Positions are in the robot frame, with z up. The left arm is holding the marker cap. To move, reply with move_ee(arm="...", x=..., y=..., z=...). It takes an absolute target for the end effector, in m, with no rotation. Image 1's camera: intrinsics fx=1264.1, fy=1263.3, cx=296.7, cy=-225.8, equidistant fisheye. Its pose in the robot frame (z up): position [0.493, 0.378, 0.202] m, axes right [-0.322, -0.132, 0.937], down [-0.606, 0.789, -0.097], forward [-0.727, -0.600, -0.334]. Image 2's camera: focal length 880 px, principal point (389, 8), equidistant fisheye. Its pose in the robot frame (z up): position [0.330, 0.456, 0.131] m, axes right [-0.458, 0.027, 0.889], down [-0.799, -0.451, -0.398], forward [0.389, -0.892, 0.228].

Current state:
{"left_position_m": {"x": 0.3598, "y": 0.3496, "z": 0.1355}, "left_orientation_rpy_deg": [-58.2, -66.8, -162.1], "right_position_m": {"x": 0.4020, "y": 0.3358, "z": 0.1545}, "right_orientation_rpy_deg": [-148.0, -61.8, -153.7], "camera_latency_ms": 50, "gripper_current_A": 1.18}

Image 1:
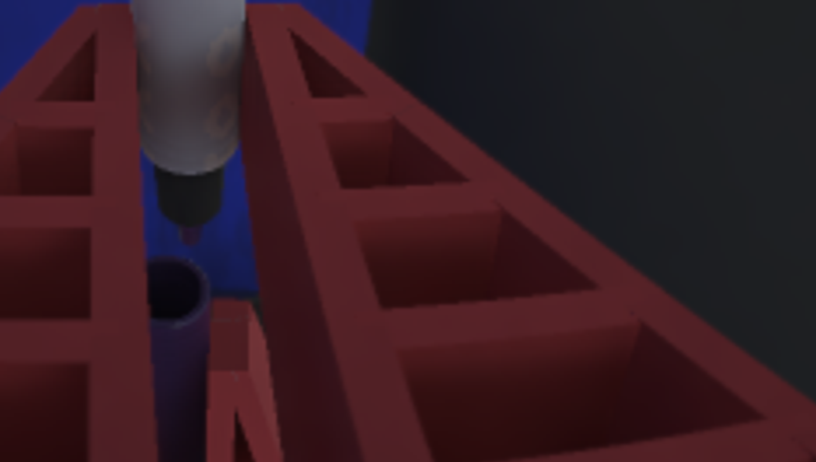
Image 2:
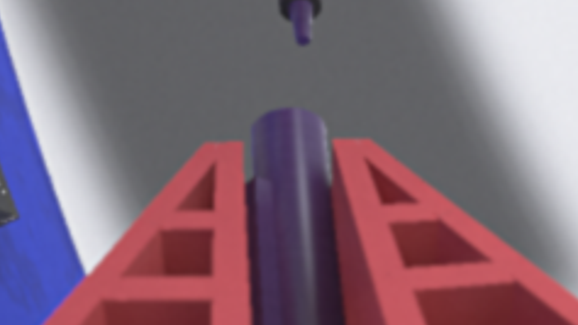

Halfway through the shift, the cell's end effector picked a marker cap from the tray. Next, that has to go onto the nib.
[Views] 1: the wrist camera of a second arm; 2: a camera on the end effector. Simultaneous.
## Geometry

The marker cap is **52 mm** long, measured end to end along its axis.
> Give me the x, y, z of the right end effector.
{"x": 0.4020, "y": 0.3358, "z": 0.1545}
